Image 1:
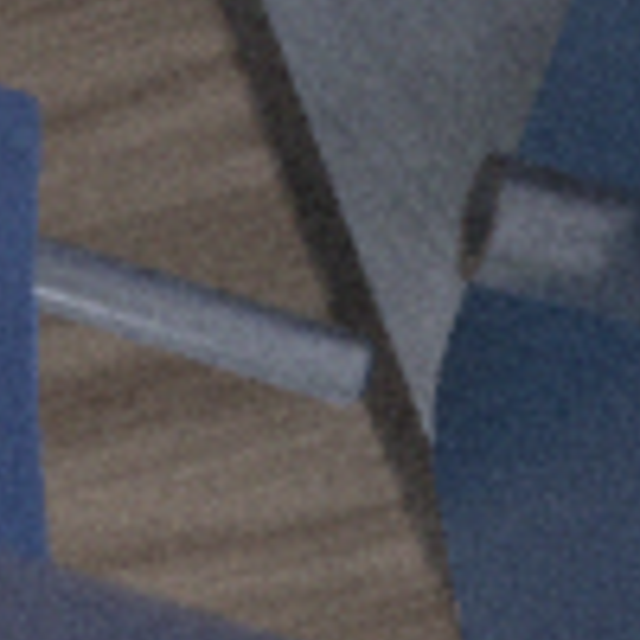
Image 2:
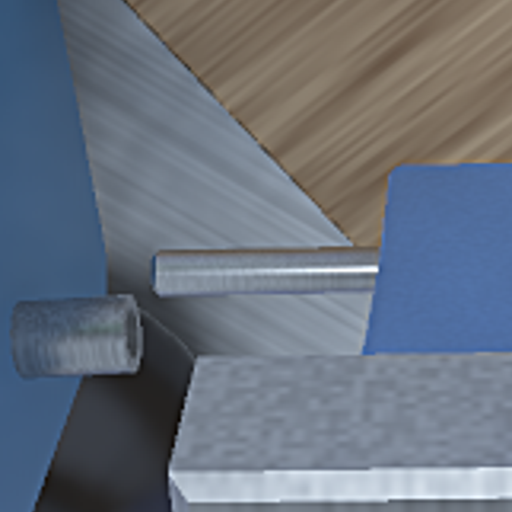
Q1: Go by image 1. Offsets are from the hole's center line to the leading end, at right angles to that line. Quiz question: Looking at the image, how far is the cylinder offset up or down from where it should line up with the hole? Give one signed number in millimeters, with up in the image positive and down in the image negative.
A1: -10.8 mm

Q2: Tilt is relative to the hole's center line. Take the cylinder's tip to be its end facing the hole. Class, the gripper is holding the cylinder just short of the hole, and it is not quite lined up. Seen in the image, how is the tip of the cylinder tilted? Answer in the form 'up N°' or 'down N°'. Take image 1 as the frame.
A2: down 3°
